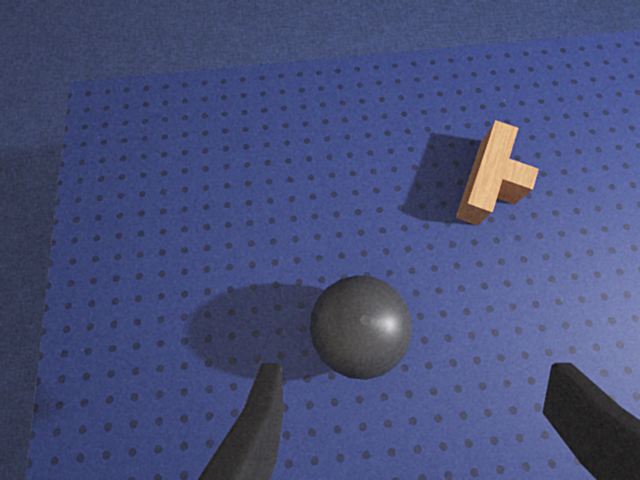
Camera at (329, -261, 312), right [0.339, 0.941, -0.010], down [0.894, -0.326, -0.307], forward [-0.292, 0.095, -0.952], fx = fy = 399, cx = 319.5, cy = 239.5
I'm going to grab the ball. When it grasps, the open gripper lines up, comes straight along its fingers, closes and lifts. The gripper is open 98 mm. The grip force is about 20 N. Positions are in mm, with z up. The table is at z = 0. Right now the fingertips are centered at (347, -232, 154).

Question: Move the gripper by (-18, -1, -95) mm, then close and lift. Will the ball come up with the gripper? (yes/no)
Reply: no
